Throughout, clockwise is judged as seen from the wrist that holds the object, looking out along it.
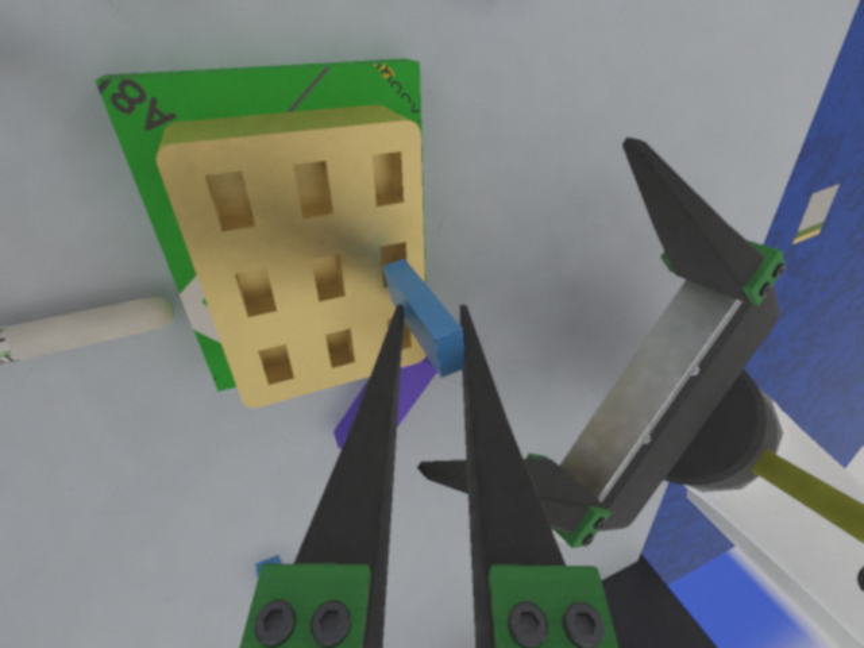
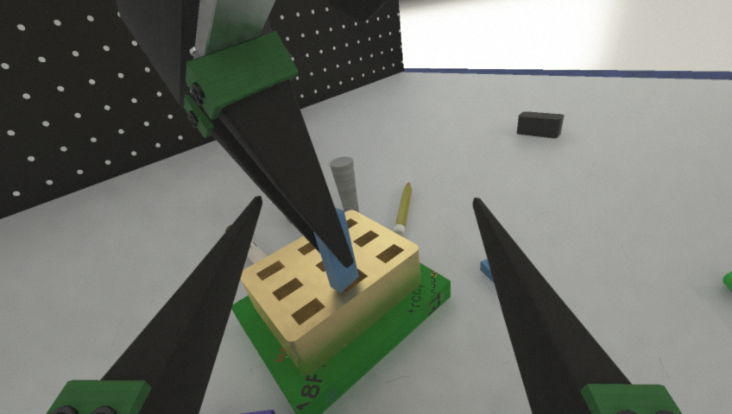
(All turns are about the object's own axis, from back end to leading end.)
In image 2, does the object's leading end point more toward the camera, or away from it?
Away
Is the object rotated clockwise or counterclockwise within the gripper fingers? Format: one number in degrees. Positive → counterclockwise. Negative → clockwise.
9
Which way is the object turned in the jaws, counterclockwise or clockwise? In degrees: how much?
Counterclockwise, 9 degrees
